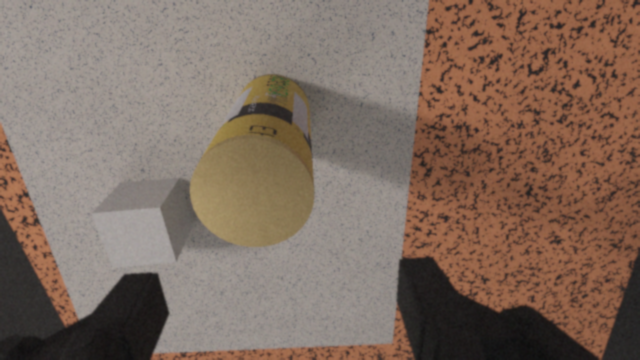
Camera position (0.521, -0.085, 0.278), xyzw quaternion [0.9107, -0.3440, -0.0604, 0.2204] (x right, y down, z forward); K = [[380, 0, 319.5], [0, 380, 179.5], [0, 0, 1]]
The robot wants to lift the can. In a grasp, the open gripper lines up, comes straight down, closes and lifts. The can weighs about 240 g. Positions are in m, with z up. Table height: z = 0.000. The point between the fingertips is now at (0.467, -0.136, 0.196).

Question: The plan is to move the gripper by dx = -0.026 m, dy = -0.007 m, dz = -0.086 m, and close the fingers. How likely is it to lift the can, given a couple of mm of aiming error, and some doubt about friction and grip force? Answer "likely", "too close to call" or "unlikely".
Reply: too close to call

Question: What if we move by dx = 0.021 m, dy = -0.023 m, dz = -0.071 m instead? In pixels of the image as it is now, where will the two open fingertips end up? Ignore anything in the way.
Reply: (286, 184) and (429, 177)

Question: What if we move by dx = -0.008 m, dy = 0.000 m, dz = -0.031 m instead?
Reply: (178, 242) and (359, 232)
